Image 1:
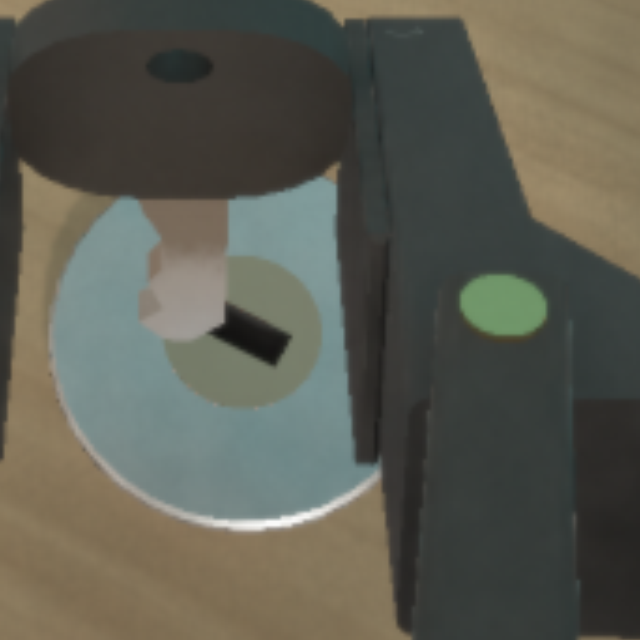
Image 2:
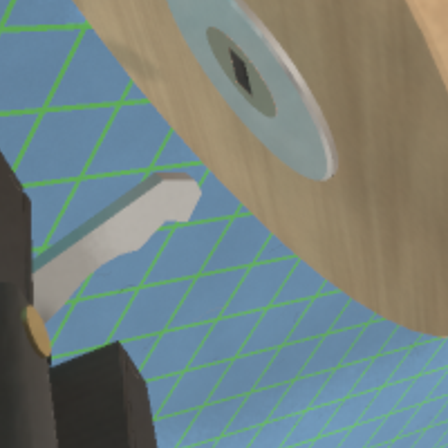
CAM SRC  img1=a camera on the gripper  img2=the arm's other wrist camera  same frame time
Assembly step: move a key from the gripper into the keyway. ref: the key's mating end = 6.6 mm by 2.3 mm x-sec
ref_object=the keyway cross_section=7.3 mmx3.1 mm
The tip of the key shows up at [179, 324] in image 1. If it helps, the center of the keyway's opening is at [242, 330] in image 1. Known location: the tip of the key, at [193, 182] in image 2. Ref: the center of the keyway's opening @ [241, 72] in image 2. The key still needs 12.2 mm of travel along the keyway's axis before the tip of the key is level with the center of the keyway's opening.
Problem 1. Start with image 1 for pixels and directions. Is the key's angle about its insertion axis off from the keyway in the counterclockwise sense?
Yes.
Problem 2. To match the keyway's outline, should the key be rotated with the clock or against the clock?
with
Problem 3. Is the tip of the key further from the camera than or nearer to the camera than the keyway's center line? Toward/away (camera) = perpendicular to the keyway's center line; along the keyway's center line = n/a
Nearer
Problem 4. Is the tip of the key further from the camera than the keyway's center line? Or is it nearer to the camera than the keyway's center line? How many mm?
5.2 mm nearer
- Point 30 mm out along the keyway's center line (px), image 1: [251, 143]
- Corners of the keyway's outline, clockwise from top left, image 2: [228, 46], [245, 63], [253, 97], [236, 80]
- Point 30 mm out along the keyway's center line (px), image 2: [26, 224]
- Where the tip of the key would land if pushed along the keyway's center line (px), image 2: [280, 119]
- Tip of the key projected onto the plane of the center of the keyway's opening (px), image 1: [178, 392]
